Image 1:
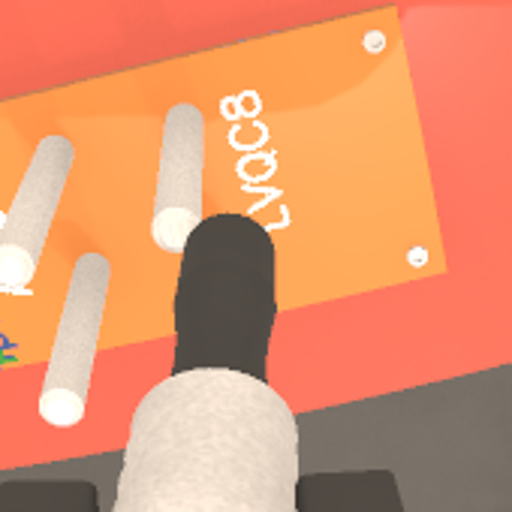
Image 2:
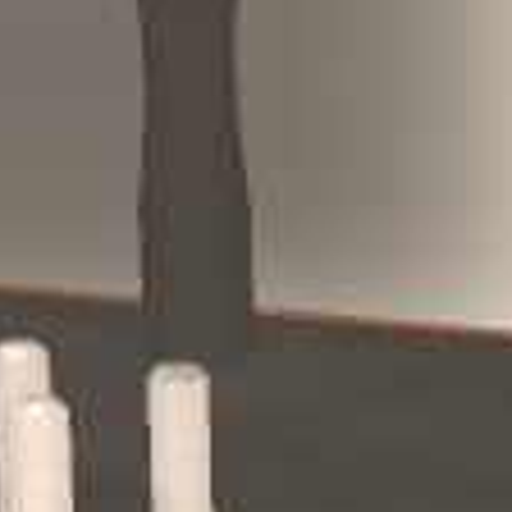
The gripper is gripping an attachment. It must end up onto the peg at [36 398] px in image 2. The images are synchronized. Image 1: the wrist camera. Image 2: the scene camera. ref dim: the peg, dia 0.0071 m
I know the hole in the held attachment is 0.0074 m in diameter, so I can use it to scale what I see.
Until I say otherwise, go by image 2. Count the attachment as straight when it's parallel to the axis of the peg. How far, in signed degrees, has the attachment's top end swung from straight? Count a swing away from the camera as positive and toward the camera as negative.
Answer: +3°
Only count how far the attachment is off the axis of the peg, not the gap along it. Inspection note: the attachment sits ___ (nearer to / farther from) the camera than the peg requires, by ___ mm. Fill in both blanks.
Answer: Farther from, 11.8 mm
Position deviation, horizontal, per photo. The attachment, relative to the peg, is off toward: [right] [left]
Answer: Right
